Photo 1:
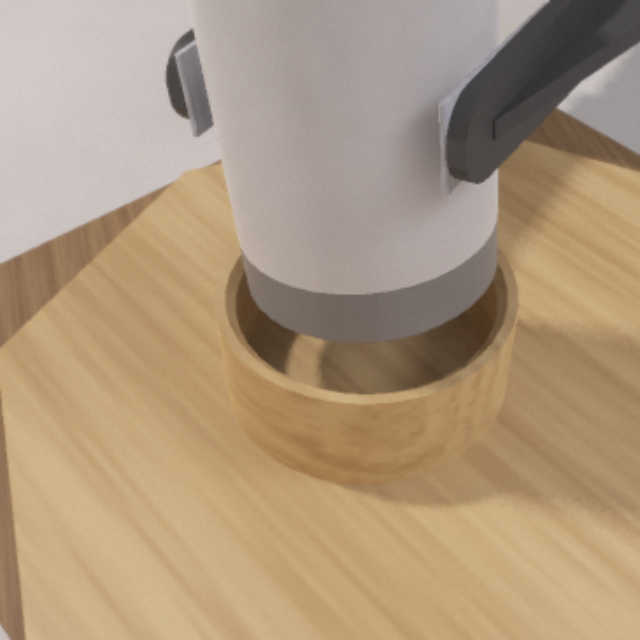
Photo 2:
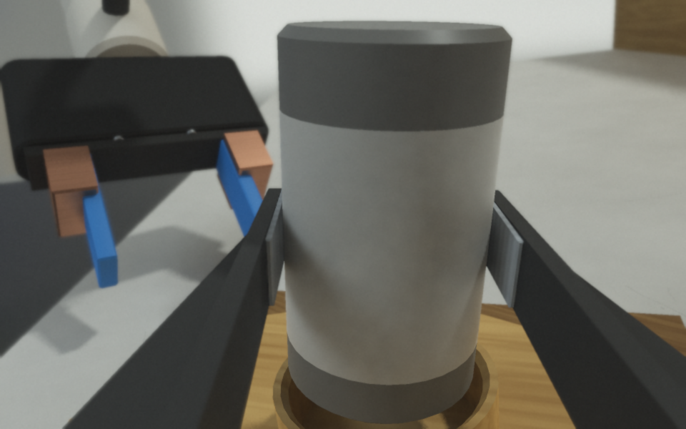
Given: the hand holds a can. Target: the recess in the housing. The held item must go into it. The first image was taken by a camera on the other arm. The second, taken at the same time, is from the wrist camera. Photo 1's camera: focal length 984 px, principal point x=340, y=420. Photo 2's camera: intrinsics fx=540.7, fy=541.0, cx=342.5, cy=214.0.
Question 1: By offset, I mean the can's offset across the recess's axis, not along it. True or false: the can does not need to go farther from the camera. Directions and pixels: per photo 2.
False
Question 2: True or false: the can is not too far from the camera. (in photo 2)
True
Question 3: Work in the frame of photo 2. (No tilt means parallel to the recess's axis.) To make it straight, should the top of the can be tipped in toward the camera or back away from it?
It should be tipped 2 degrees back away from the camera.
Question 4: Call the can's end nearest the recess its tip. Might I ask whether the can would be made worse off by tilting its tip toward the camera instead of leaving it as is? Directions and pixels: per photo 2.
No
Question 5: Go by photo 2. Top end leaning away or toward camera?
toward
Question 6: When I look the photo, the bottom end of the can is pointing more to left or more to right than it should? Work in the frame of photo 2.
left
